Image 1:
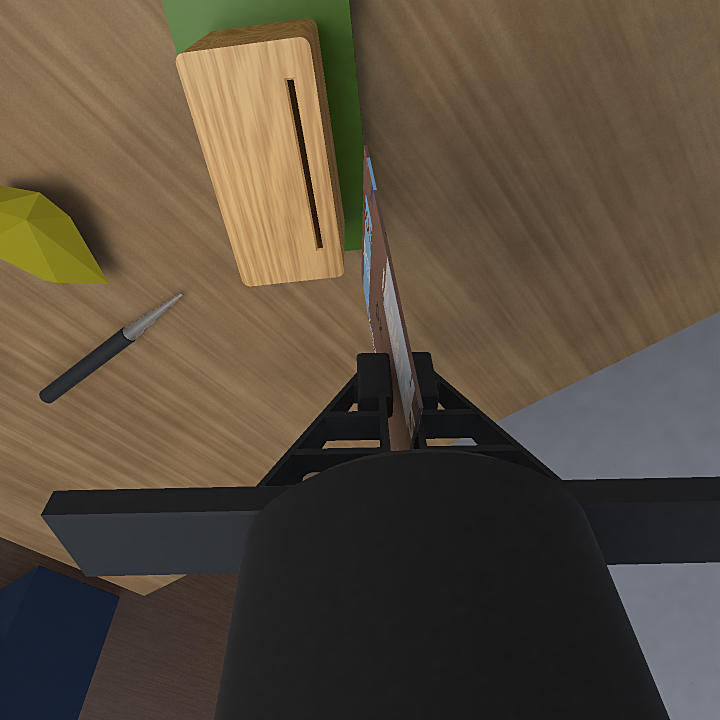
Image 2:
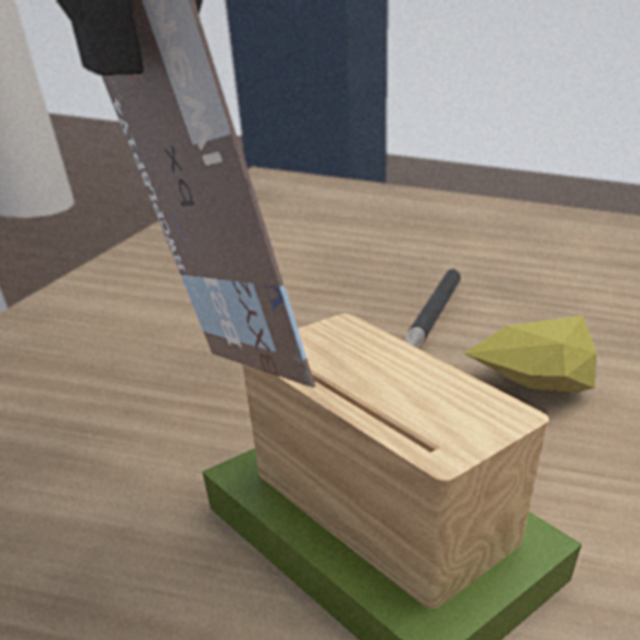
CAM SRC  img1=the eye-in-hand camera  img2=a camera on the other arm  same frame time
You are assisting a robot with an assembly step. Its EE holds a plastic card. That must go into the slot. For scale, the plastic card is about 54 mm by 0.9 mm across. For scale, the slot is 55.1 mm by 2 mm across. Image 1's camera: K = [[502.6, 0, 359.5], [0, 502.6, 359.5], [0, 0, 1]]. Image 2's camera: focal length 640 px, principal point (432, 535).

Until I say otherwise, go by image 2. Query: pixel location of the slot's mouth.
(353, 400)

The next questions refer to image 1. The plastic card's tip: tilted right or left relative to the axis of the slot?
Left

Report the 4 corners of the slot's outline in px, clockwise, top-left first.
(287, 82), (293, 81), (322, 247), (317, 248)

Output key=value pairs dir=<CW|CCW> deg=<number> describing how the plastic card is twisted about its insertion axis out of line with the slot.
dir=CW deg=6

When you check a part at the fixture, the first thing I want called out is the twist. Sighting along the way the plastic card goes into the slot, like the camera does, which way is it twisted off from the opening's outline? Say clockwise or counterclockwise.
clockwise

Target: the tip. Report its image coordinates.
(363, 218)

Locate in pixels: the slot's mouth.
(306, 173)

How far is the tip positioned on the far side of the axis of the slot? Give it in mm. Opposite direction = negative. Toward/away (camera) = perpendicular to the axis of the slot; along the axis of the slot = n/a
10.5

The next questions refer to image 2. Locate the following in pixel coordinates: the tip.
(257, 368)

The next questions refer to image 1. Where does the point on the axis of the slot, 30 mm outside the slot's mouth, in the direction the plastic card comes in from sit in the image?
(300, 212)

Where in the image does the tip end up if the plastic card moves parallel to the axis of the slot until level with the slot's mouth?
(363, 207)

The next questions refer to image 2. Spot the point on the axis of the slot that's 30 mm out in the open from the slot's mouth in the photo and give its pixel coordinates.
(350, 278)

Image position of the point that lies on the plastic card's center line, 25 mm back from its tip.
(216, 256)

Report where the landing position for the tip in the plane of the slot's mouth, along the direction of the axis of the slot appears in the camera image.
(262, 400)

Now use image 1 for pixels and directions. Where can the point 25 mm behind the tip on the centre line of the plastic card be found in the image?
(374, 274)

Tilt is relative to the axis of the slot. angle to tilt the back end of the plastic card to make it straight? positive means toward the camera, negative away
+16°

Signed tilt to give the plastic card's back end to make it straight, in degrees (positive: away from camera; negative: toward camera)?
-16°

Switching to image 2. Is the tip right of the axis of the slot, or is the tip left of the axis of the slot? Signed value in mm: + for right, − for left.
-22.0
